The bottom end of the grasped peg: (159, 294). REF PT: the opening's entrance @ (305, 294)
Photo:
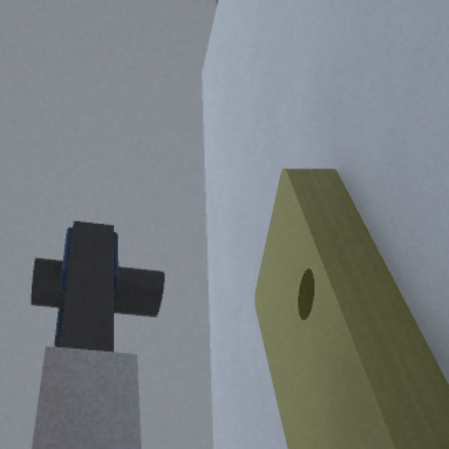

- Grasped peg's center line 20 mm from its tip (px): (85, 287)
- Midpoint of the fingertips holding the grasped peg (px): (86, 273)
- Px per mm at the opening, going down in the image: 3.7
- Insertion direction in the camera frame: [1.00, 0.00, -0.01]
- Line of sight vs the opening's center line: 72°
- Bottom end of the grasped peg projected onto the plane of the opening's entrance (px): (307, 295)
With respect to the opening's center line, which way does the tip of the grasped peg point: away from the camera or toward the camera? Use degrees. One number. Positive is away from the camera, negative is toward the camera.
7
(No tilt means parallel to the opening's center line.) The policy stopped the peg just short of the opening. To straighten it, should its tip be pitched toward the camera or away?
Its tip should be pitched toward the camera.
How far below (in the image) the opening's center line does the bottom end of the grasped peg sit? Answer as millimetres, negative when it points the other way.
0
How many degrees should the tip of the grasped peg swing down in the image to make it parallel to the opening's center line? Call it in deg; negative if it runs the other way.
-6
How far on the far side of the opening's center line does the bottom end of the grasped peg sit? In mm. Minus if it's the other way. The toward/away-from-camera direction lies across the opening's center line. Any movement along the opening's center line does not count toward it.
-1
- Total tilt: 9°
